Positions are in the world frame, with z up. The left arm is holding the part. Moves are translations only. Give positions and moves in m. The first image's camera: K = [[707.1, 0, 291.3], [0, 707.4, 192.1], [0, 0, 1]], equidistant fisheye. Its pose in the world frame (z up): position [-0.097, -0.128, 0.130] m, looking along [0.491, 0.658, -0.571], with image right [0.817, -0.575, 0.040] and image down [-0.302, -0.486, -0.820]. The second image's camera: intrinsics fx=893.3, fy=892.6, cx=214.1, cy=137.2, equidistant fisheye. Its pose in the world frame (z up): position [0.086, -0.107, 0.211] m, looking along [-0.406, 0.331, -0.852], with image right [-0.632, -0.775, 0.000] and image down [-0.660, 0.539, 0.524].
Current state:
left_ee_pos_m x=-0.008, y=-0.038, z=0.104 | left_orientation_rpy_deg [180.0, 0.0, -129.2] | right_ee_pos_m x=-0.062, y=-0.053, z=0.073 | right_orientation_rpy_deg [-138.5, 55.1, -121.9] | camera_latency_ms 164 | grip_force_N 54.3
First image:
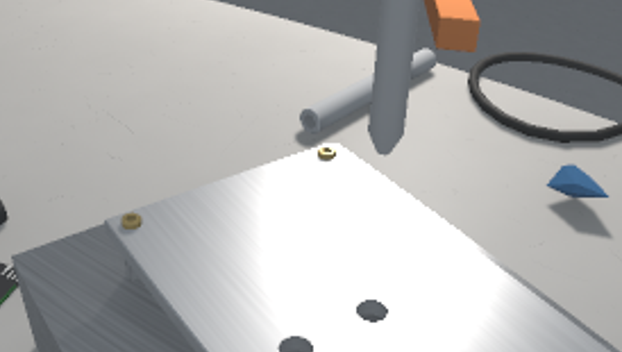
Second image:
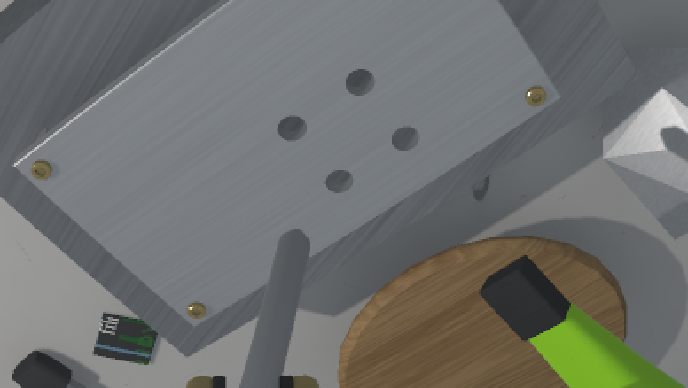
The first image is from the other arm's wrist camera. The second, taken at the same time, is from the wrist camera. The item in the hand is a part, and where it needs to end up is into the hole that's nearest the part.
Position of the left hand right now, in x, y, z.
x=-0.008, y=-0.038, z=0.104
